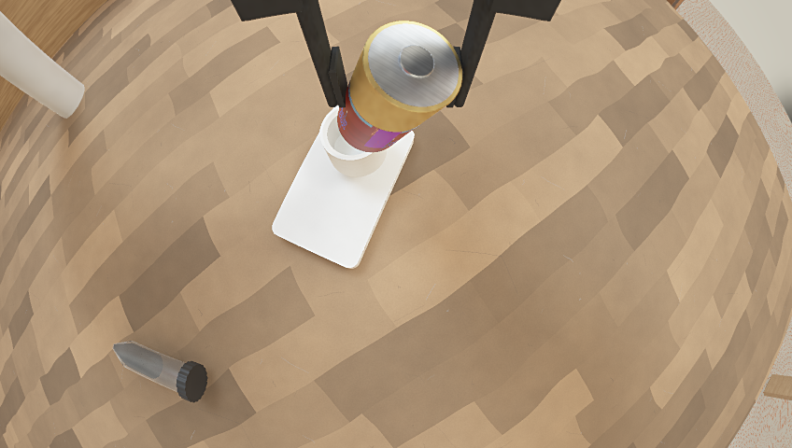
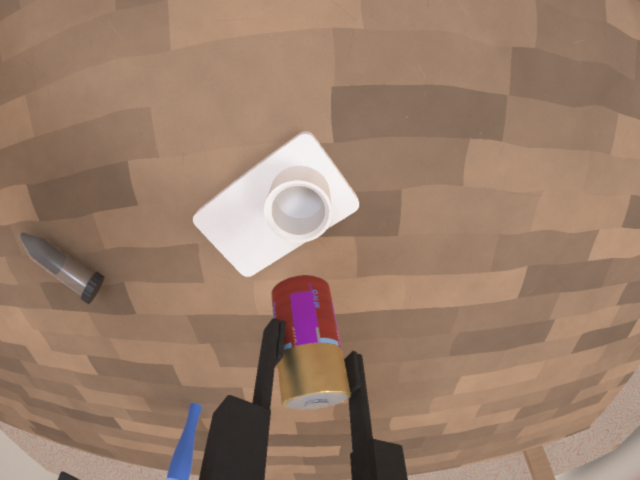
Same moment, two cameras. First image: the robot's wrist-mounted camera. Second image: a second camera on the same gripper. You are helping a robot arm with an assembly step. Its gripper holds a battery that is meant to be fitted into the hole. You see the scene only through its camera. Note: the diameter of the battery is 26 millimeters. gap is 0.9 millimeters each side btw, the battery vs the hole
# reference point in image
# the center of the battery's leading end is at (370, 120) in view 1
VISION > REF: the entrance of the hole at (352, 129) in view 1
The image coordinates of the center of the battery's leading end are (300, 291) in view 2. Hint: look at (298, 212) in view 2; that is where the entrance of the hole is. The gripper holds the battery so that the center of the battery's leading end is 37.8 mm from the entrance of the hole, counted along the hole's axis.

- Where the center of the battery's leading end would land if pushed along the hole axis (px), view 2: (302, 248)
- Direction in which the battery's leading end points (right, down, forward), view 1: [-0.29, -0.02, 0.96]
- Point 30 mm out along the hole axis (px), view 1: (343, 97)
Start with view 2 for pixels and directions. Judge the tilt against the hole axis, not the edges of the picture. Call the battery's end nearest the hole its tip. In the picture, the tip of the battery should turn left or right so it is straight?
right
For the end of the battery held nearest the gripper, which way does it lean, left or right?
right
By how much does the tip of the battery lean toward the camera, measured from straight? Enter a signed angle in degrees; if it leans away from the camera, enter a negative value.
19°
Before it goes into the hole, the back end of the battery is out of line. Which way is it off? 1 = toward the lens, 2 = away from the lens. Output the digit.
2
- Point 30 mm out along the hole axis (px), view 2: (294, 242)
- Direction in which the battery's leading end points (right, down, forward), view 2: [-0.14, -0.76, 0.64]
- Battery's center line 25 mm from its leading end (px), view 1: (387, 97)
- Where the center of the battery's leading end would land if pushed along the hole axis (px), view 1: (376, 158)
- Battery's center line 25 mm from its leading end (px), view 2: (307, 343)
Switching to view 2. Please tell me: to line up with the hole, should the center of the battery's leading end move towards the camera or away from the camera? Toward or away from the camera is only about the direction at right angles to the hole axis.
Towards
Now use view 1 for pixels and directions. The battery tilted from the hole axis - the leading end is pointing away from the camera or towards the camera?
Away
